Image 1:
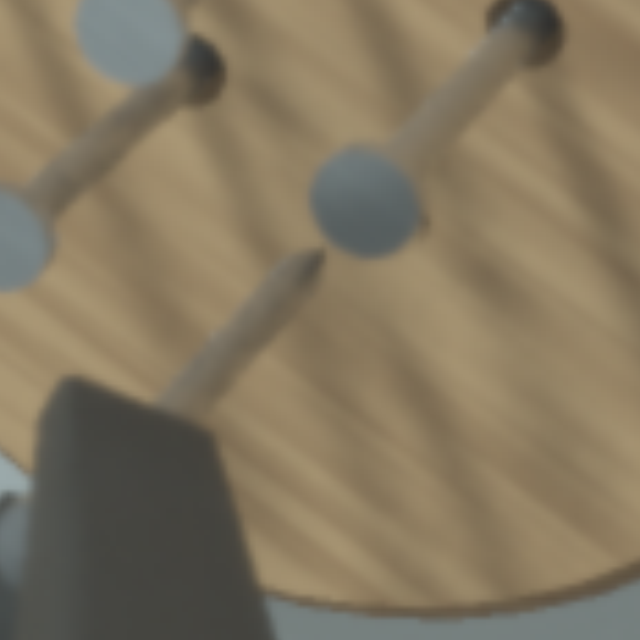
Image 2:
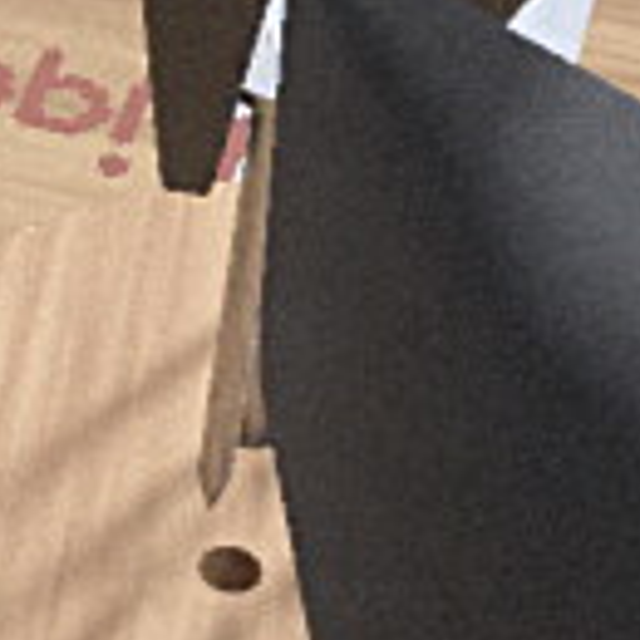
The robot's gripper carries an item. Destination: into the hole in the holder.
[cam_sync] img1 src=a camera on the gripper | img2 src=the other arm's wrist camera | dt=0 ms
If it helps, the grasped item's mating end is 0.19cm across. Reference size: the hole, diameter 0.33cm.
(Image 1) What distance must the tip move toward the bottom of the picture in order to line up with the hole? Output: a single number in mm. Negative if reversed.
-0.6

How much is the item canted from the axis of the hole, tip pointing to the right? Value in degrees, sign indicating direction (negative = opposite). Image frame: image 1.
-1

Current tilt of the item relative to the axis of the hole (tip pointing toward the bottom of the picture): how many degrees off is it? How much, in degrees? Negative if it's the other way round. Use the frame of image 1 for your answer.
+1
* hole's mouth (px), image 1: [390, 218]
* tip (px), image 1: [322, 249]
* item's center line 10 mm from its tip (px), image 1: [239, 341]
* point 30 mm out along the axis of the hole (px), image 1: [109, 534]
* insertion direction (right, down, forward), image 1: [0.42, -0.39, 0.82]
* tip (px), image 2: [209, 508]
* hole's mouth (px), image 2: [230, 569]
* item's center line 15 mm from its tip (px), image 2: [242, 298]
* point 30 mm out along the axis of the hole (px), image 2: [287, 125]
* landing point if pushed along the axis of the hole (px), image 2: [204, 545]
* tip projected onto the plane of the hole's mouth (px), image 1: [345, 224]

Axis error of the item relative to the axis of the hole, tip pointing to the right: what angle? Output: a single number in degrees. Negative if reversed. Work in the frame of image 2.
-1

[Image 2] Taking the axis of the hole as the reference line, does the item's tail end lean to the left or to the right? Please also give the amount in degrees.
1 deg right
